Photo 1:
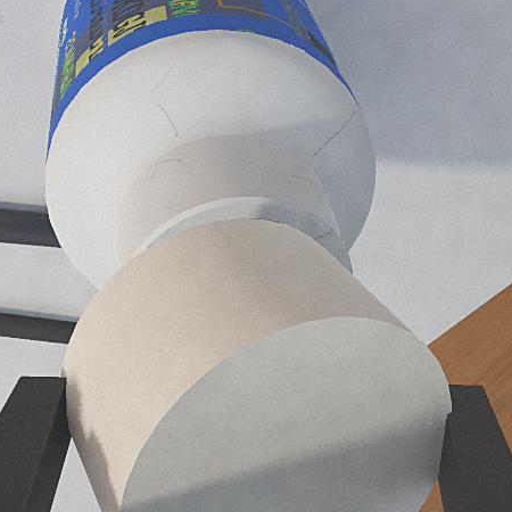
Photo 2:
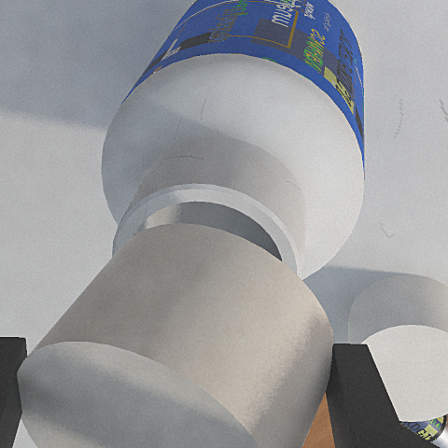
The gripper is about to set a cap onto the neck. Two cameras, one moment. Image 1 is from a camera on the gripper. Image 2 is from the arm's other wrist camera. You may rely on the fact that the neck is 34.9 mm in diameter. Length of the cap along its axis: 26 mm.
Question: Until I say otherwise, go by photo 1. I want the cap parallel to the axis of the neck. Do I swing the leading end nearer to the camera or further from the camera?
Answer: Nearer
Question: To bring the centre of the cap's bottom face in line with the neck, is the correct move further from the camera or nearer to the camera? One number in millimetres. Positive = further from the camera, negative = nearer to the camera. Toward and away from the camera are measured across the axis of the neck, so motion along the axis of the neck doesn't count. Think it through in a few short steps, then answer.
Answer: Photo 1: leading end at [217, 356], neck at [240, 298]
Photo 2: leading end at [218, 322], neck at [205, 269]
Let g be the gap along the axis, d the offset away from photo 1's camera, and s the offset to the right in photo 1
s ≈ -4.5 mm
In photo 1 it looks 6.9 mm out along the axis: 0.62 g + 0.78 d + 0.02 s = 6.9
In photo 2 it looks 7.9 mm out along the axis: 0.6 g - 0.75 d + 0.27 s = 7.9
Solving: g = 13.2 mm, d = -1.6 mm
So: 1.6
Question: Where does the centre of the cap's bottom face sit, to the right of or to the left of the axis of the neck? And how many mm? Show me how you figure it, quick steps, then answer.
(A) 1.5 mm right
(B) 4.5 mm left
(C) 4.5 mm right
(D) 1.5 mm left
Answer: Leading end at [217, 356], neck at [240, 298]
Gap along the axis ≈ 13.2 mm
Pushed straight on, it lands at [207, 297]
Its miss has a component of 31.2 px to the left
Scale that way ≈ 6.89 px/mm
Offset = 31.2 / 6.89 = 4.5 mm
So: B
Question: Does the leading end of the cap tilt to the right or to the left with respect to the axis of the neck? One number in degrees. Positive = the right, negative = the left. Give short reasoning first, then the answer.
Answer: Leading end at [217, 356]
20 mm back along its center line: [277, 444]
If it were straight, that would be at [234, 469]
The difference has a component of 46.9 px to the right
At about 8.65 px/mm, that's 46.9 / 8.65 = 5.4 mm
Its tail end leans asin(5.4 / 20) = 16° that way, so its leading end points to the left
So: -16
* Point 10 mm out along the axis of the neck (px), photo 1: [248, 342]
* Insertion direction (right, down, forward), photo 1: [-0.25, -0.50, 0.83]
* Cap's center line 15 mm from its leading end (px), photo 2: [177, 390]
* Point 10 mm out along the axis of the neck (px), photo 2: [194, 303]
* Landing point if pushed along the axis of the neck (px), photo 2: [230, 275]
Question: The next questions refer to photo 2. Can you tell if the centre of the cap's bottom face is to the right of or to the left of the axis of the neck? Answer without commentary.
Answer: Right
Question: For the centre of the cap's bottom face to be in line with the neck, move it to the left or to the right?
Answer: Left
